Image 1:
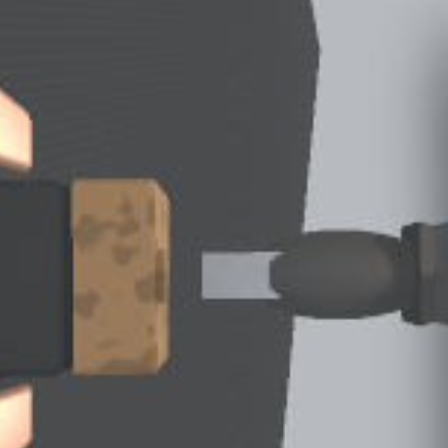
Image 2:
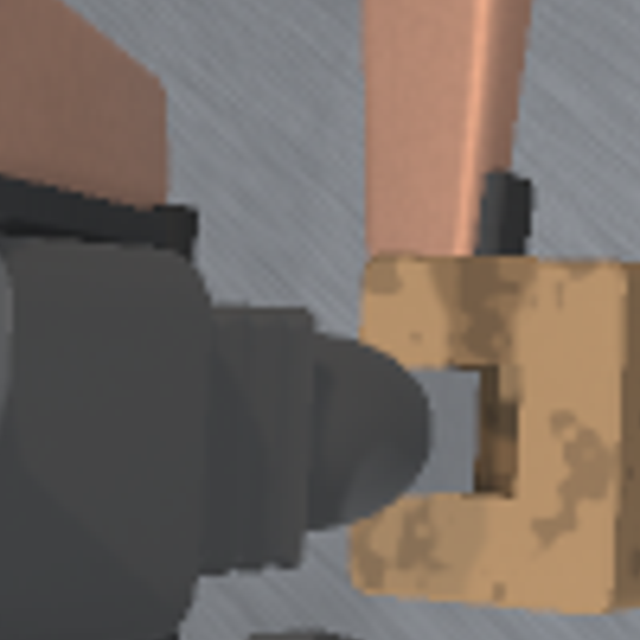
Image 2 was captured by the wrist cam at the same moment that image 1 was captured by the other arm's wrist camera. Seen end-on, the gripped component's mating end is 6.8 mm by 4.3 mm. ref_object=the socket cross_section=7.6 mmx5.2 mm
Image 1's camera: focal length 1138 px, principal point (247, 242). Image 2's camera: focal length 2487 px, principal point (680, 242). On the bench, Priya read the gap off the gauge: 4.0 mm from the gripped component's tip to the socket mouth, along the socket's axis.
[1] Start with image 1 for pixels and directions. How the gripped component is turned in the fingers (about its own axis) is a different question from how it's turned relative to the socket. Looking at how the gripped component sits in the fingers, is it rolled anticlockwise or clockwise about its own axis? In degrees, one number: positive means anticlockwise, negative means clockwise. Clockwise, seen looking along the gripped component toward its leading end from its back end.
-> -4
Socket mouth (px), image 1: (162, 276)
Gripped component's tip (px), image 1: (203, 275)
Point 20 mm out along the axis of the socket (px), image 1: (365, 274)
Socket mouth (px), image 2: (480, 430)
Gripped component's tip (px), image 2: (444, 428)
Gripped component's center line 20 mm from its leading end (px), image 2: (232, 433)
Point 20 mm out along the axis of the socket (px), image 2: (278, 434)
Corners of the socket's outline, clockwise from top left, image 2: (445, 362), (521, 366), (515, 498), (439, 492)
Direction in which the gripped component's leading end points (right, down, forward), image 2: [0.44, 0.06, 0.90]
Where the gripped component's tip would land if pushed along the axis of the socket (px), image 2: (481, 428)
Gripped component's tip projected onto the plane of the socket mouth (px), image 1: (162, 276)
